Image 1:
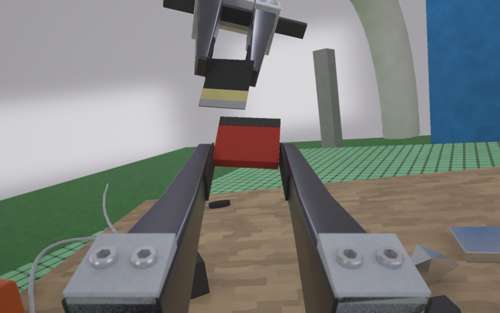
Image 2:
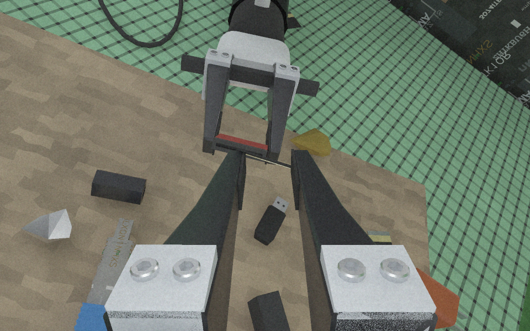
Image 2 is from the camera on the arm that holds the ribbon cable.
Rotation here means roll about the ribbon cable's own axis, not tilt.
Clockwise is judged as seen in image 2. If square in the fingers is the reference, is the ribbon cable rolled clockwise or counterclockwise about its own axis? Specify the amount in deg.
18° clockwise
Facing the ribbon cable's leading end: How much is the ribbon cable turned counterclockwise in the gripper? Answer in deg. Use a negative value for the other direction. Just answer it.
18
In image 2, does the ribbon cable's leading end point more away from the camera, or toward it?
away
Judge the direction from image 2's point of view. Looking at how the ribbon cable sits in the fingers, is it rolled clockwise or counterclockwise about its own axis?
clockwise
